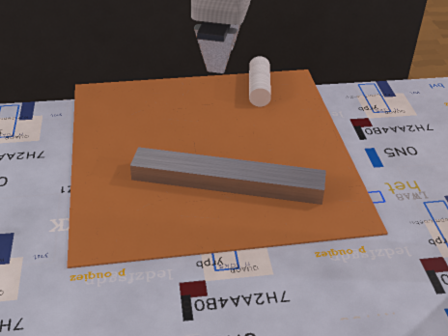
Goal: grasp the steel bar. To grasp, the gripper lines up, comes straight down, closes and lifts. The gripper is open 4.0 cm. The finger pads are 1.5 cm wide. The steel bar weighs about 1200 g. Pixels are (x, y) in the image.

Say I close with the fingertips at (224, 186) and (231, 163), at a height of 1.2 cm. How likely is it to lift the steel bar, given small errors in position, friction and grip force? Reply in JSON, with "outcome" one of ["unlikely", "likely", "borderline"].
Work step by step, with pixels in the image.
Way in: clear.
The fingers overlap it by 1.0 cm from their tips.
Width at the pads: 3.3 cm
Once gripped, the pads press on it head-on.
Weight: about 1200 g
Center of mass: (228, 175), 0.0 cm horizontally from the middle of where it's gripped
The pads can hold that.
Answer: {"outcome": "likely"}
